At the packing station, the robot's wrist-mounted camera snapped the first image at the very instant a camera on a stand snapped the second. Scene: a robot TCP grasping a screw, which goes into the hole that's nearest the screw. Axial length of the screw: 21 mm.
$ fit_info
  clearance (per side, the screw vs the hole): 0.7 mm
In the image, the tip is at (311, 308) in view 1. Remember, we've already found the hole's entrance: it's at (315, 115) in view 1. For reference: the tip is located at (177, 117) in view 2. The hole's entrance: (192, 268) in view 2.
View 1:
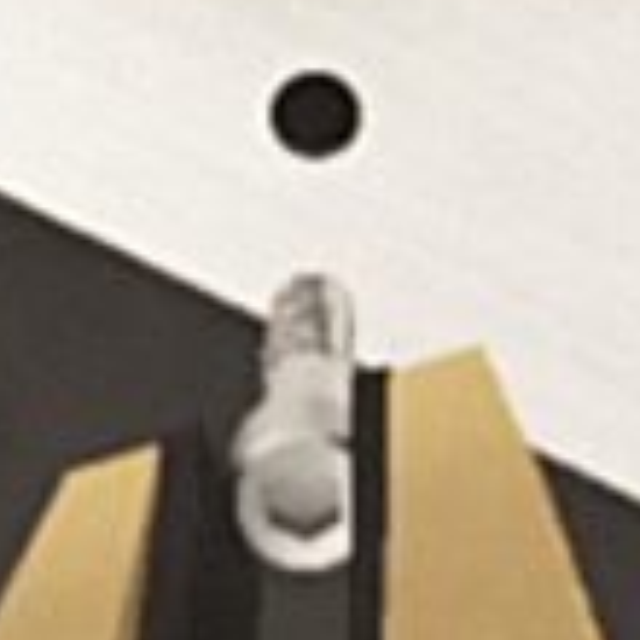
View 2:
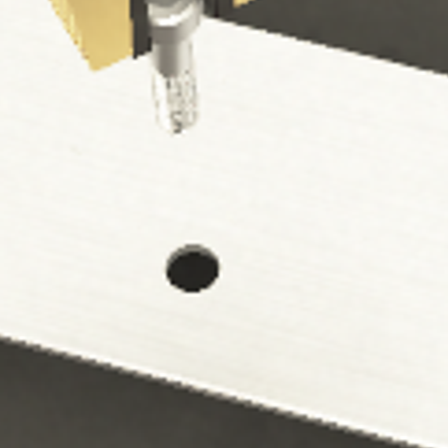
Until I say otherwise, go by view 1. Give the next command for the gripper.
It's lined up and straight, so push it straight in.
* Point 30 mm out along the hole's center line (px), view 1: (311, 319)
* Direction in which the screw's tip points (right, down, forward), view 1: [0.02, -0.19, 0.98]
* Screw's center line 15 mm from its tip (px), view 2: (167, 28)
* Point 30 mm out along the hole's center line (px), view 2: (176, 110)
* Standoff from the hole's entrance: 28.8 mm
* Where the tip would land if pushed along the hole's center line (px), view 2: (192, 268)
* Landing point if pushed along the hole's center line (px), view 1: (315, 115)
